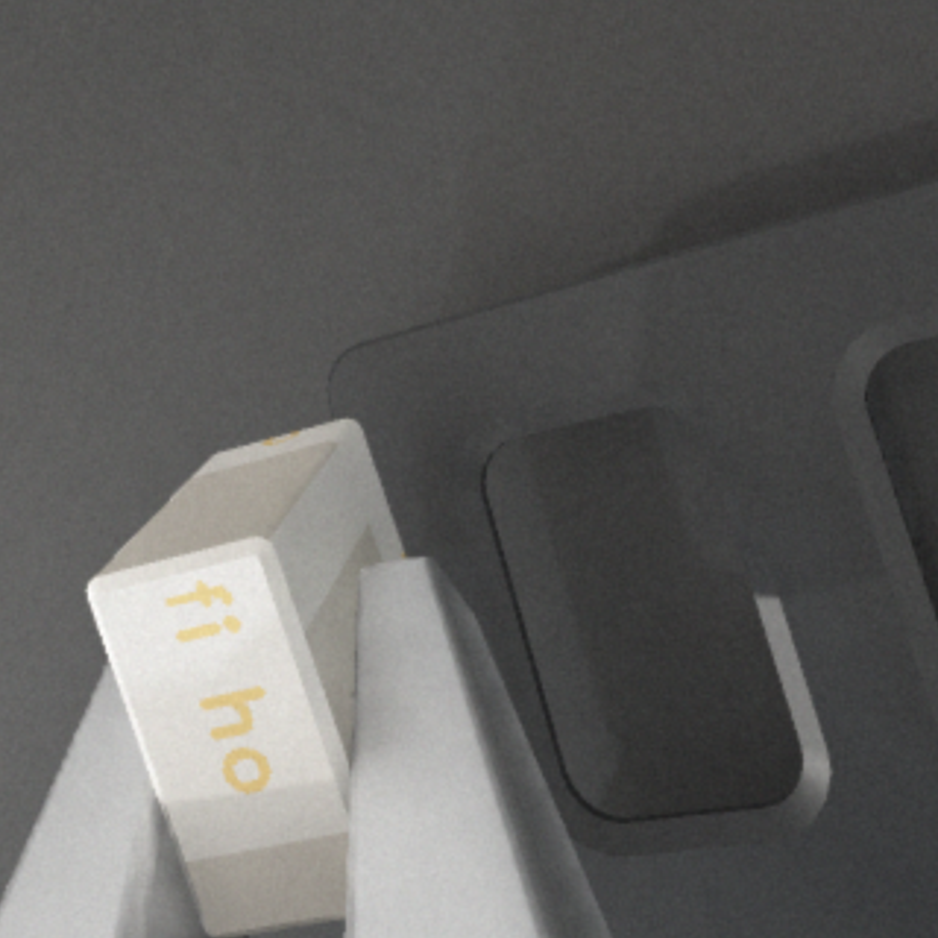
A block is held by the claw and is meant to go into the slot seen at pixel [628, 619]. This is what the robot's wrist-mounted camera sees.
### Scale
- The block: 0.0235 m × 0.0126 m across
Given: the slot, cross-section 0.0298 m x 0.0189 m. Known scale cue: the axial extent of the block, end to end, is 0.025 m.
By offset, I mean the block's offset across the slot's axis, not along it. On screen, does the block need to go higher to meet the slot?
No
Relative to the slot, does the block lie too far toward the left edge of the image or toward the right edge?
It lies too far toward the left edge.
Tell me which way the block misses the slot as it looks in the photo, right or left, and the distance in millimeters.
Left, 19.5 millimeters
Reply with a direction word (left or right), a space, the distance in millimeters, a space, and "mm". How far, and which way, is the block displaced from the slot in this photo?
left 19.5 mm
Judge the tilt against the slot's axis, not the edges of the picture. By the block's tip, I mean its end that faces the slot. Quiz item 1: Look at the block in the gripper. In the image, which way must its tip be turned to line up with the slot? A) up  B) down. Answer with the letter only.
B
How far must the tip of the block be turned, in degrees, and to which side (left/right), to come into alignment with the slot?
13.4 degrees, right
